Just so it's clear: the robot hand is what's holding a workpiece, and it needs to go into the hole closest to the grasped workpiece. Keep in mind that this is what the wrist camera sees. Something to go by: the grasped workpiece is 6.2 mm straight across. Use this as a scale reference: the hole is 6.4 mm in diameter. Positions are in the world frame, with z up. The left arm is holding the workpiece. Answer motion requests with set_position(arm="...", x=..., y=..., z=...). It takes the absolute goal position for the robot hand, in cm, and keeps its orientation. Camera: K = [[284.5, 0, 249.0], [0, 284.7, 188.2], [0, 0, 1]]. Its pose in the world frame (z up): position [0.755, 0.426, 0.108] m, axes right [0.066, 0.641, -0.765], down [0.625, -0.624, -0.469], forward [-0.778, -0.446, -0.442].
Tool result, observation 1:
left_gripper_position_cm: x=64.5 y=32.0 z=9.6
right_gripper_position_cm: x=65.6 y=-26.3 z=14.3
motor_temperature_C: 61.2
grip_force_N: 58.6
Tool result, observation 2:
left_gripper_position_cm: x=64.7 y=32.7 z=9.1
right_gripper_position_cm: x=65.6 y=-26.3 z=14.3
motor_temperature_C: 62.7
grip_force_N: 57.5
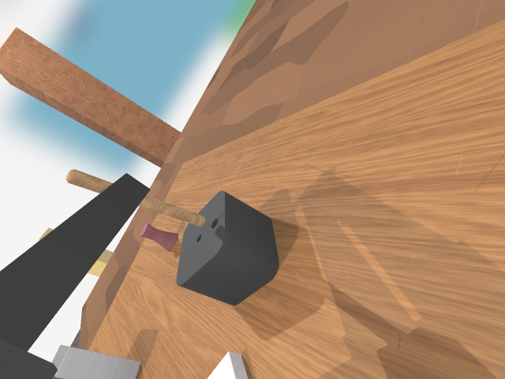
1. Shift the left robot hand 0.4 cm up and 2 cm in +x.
set_position(arm="left", x=66.7, y=32.7, z=9.5)
